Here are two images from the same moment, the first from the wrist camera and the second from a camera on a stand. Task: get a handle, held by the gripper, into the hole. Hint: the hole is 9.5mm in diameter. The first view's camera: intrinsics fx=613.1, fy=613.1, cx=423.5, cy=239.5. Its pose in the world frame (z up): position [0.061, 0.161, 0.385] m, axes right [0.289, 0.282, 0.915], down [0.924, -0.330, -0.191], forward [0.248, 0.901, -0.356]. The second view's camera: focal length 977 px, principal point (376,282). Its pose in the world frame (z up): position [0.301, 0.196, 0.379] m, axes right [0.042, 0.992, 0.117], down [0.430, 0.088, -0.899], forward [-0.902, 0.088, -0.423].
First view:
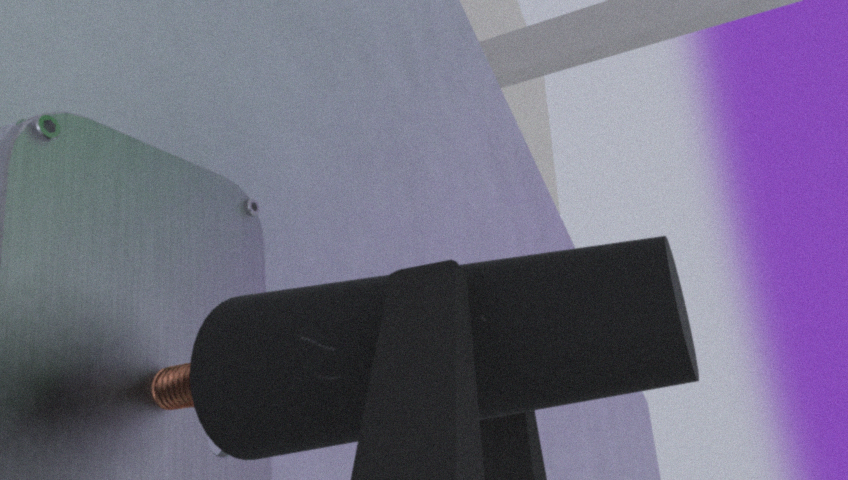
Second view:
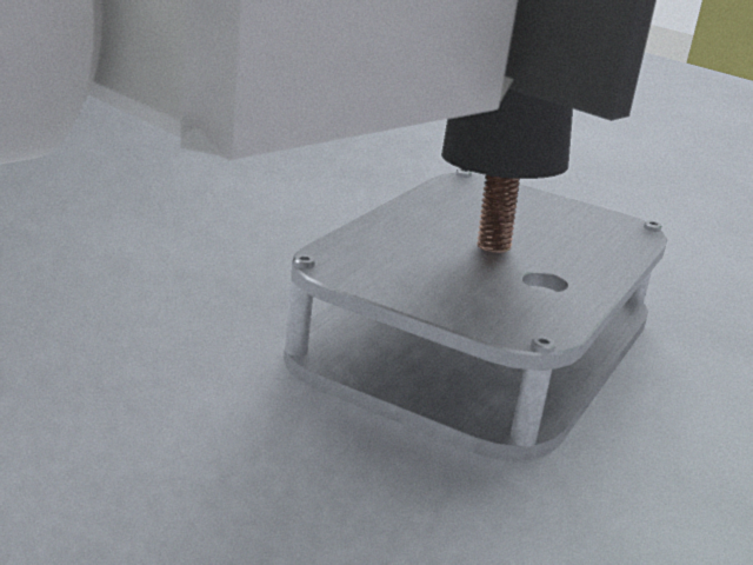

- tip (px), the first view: (168,388)
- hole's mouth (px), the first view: (224,431)
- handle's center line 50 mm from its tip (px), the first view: (406,350)
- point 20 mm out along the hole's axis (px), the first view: (308,423)
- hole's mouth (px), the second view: (544,281)
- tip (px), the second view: (494,246)
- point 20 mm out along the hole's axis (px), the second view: (563,192)
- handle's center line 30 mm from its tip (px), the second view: (510,114)
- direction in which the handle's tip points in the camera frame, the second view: [-0.07, 0.92, 0.39]
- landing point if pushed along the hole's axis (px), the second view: (493,248)
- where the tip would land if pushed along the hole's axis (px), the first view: (166,388)
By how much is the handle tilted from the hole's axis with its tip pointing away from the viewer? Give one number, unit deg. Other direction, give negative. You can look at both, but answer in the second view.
-1.6
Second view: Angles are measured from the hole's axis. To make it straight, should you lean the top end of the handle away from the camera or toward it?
toward
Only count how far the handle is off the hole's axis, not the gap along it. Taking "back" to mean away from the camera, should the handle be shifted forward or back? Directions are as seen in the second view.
forward
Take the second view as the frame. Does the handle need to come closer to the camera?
Yes.
